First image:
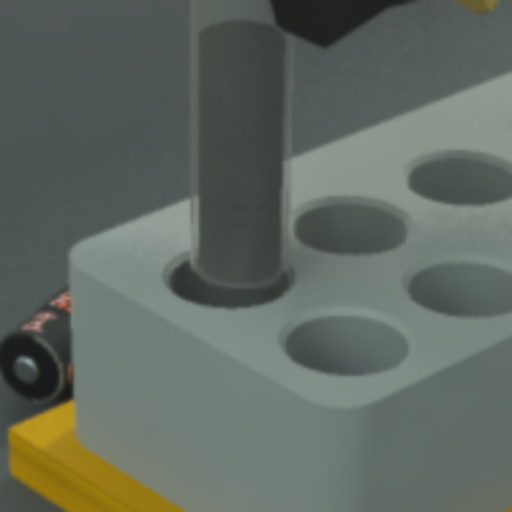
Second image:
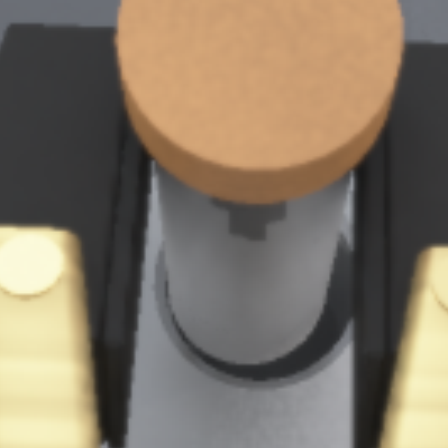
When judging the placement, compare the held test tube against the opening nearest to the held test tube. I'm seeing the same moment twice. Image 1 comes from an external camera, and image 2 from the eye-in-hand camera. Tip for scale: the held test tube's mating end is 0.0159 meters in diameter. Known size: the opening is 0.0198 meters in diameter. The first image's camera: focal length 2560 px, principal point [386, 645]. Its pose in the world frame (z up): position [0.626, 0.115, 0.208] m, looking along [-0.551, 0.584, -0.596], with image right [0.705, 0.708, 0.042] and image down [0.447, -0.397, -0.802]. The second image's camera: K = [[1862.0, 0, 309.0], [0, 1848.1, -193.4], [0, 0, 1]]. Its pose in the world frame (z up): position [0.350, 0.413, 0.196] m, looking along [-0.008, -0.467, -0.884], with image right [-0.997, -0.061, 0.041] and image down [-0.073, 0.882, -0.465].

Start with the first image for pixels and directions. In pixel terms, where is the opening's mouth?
[229, 275]
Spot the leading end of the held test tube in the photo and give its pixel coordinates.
[239, 270]
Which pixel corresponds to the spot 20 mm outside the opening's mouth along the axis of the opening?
[229, 164]
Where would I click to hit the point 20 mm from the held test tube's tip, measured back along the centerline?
[240, 158]
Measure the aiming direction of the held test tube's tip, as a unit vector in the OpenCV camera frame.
[-0.04, 0.80, 0.60]
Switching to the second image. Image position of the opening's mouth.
[261, 279]
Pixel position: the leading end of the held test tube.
[247, 286]
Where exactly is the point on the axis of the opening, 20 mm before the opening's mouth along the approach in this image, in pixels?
[265, 228]
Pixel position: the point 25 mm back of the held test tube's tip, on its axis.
[250, 221]
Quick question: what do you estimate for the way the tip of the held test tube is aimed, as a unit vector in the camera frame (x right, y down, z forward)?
[-0.04, 0.46, 0.88]
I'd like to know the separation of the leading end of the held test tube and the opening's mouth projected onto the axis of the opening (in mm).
1.2 mm
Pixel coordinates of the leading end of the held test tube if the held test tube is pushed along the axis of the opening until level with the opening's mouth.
[247, 289]
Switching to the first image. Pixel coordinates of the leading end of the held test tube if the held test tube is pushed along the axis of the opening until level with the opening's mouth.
[239, 276]
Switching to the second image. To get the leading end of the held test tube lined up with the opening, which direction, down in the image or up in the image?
Up
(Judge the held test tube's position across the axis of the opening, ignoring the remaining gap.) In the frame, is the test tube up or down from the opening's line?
It's down from the line in the frame.
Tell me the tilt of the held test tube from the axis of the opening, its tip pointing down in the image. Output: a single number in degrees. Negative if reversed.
0.0
